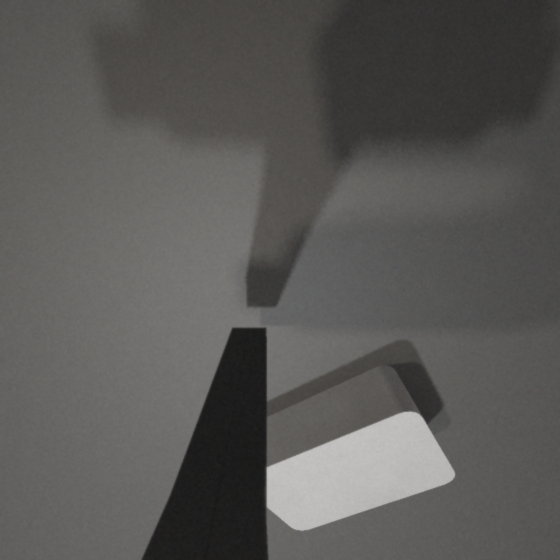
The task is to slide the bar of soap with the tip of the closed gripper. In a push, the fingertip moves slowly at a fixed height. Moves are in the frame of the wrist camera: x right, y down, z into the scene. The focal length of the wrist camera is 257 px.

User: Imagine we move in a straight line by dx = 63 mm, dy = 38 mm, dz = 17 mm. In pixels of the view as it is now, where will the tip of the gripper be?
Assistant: (398, 417)

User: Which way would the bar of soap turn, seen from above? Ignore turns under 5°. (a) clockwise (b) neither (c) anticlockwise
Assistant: a
